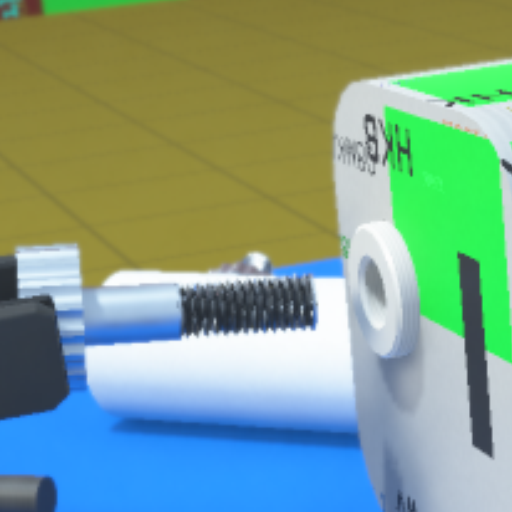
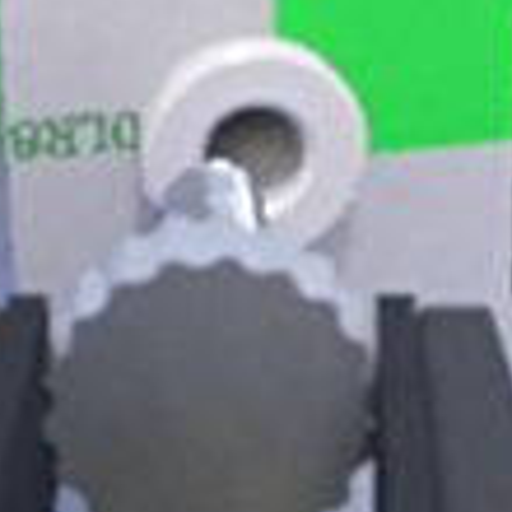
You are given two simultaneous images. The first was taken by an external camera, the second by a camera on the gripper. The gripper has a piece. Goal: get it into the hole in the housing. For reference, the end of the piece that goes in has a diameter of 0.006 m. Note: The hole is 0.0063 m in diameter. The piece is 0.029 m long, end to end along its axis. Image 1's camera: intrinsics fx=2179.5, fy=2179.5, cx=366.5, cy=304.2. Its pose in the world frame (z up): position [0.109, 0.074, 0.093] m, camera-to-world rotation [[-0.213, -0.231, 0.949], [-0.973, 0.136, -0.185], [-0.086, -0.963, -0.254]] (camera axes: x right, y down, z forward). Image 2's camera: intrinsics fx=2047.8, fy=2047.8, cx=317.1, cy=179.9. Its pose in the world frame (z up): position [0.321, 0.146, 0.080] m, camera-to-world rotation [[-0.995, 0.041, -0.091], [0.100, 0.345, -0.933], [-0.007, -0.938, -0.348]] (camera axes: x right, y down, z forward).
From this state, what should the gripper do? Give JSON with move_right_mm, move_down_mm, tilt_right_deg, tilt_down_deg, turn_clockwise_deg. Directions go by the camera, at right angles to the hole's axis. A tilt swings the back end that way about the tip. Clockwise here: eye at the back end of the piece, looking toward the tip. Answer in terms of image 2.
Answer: {"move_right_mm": 3.7, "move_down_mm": -1.0, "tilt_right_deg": 12, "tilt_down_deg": 3, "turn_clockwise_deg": 0}
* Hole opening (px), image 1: x=372, y=292
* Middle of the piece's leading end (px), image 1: x=314, y=301
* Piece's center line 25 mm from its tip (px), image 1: x=60, y=318
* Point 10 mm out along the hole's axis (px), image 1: x=276, y=309
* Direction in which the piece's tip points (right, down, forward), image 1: [0.99, -0.07, 0.15]
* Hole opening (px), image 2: x=256, y=159
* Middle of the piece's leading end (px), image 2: x=213, y=209
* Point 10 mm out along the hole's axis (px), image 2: x=299, y=220
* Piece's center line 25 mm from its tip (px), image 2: x=212, y=380
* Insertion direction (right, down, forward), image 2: [-0.26, -0.33, 0.91]
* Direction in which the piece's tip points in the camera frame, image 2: [-0.05, -0.29, 0.96]
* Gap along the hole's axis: 5 mm
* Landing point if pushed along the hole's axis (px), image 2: x=195, y=180
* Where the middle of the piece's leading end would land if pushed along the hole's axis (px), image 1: x=359, y=293
